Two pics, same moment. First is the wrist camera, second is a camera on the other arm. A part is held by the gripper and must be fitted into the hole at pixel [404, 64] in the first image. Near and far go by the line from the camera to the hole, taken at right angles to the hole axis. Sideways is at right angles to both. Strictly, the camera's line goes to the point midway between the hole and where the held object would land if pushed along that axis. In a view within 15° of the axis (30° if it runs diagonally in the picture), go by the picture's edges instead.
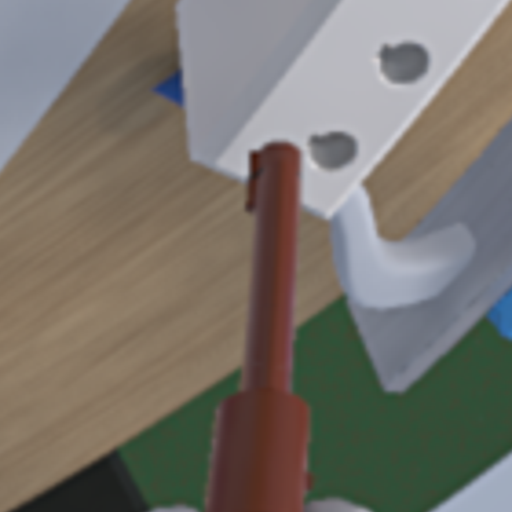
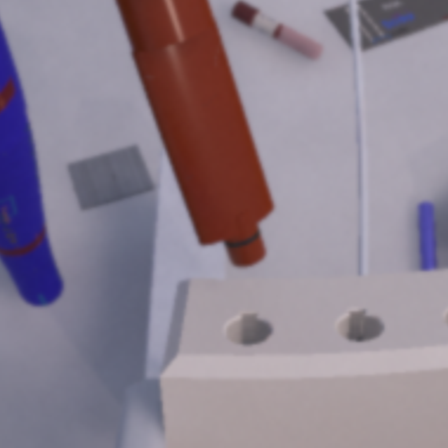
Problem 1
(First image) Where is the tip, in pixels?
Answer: [279, 154]

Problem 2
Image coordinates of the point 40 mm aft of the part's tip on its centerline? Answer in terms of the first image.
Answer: [260, 436]

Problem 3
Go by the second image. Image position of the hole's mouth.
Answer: [359, 326]

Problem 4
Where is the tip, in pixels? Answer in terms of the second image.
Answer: [248, 256]

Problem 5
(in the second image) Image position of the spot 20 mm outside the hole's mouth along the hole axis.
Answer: [368, 211]

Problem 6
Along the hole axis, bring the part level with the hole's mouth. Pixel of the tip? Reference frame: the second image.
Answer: [248, 290]

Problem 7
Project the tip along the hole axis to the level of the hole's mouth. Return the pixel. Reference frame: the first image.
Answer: [273, 124]

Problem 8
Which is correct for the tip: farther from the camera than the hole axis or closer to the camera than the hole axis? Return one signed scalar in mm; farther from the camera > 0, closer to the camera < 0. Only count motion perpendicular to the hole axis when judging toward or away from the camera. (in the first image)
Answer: +2.8

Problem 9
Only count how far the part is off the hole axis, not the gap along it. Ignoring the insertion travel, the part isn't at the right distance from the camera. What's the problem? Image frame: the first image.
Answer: It's too far from the camera.

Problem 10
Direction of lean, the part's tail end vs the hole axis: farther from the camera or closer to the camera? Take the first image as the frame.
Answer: Farther

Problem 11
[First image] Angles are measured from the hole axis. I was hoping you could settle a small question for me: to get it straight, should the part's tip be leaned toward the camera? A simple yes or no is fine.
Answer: No

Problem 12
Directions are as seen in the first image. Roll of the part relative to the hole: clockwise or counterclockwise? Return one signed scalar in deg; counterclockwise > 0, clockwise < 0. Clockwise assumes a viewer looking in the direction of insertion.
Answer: +31.5

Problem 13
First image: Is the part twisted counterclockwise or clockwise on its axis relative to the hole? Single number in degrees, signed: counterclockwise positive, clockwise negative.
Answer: +31.5

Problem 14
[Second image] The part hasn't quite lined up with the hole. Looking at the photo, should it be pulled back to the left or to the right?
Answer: It should be pulled back to the right.
